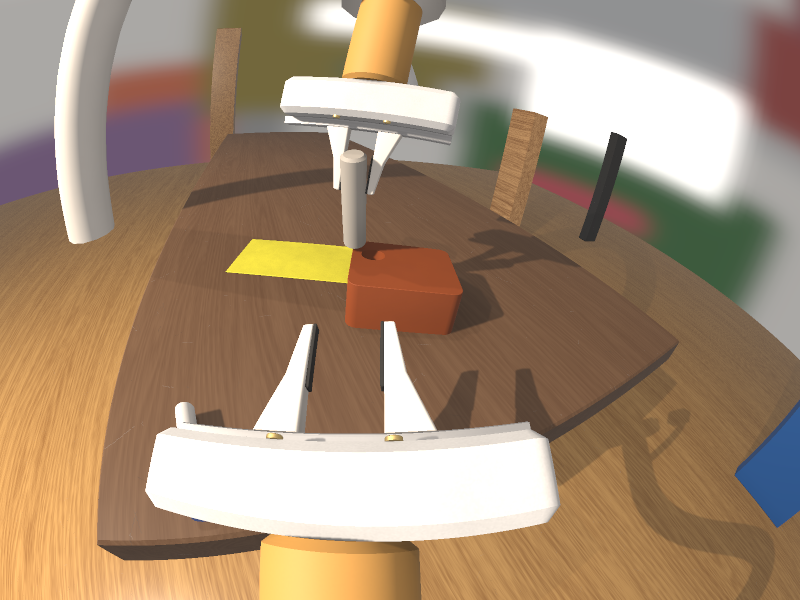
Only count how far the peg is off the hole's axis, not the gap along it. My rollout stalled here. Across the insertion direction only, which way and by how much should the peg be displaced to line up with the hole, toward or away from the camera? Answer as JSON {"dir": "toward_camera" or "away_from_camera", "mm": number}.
{"dir": "toward_camera", "mm": 9}
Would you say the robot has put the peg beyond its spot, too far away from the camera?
Yes
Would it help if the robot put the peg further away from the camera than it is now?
No
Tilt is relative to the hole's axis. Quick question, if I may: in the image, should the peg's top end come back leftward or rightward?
It should come back 4° rightward.
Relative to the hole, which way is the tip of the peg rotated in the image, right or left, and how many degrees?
Right, 4 degrees
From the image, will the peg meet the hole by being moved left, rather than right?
No
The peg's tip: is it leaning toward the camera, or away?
away
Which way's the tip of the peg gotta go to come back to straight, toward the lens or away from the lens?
Toward
